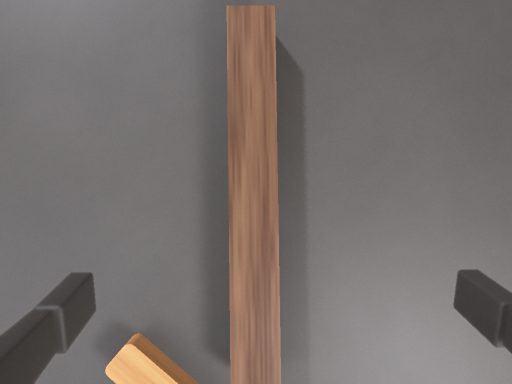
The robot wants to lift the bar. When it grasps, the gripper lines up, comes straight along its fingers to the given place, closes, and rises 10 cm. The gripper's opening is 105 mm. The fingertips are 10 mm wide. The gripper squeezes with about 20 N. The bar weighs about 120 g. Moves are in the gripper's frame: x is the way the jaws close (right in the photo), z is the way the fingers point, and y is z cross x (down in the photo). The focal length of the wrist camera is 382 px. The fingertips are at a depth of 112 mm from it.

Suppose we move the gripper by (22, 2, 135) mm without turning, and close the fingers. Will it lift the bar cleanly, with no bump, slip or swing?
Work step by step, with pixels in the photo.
Open fingertips: (211, 194) and (375, 194)
Their height above the table: 12 mm
Way in: clear.
The fingers overlap it by 20 mm from their tips.
Width at the pads: 28 mm
Once gripped, the pads press on it head-on.
Weight: about 120 g
Center of mass: (252, 194)
The pads can hold that.
Answer: Yes

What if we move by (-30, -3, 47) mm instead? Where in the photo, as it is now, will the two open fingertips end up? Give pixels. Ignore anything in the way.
(64, 230) and (323, 229)

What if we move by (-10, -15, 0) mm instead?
(54, 240) and (426, 239)
